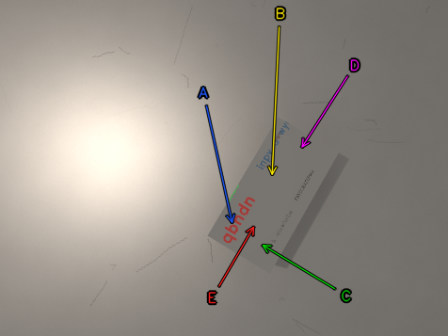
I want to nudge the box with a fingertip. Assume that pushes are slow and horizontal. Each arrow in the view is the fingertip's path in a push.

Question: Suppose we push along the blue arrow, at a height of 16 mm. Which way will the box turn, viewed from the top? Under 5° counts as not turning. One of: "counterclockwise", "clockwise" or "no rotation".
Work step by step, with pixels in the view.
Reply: The push goes from (206, 105) to (232, 222).
In the view, it goes mostly down.
The center of mass is at (273, 193).
The push's line passes left of the center of mass.
Pushing down, left of the center of mass, turns it counterclockwise.
Answer: counterclockwise
